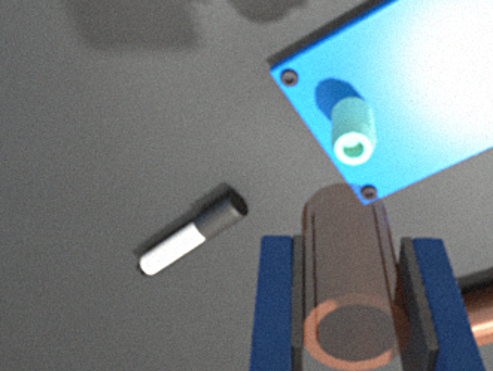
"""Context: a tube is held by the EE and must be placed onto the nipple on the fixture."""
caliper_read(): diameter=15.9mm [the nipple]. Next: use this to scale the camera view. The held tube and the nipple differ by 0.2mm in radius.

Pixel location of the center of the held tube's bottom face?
(343, 217)
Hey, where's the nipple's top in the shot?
(353, 149)
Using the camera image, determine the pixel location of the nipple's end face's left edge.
(335, 149)
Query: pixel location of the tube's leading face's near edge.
(343, 182)
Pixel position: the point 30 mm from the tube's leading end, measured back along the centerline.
(353, 307)
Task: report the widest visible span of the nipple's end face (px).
36 px
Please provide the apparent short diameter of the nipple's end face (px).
31 px
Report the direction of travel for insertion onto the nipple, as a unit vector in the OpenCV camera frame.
[0.08, -0.46, 0.89]
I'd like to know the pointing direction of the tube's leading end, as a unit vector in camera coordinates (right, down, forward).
[0.01, -0.46, 0.89]
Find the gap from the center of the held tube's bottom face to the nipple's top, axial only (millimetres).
50 mm
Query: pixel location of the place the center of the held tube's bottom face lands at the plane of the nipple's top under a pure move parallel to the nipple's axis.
(343, 122)
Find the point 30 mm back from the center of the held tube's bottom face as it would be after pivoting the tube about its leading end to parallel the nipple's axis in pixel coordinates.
(344, 306)
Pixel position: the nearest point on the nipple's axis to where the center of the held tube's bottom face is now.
(356, 248)
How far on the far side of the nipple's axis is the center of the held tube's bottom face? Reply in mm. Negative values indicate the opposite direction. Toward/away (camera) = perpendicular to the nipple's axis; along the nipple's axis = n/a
-10
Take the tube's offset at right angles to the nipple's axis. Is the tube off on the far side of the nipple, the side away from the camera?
No
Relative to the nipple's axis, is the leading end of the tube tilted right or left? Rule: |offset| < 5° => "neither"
neither
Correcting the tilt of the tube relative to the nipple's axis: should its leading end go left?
no
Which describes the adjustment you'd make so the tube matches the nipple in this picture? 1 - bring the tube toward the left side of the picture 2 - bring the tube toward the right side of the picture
2
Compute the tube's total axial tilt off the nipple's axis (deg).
4°
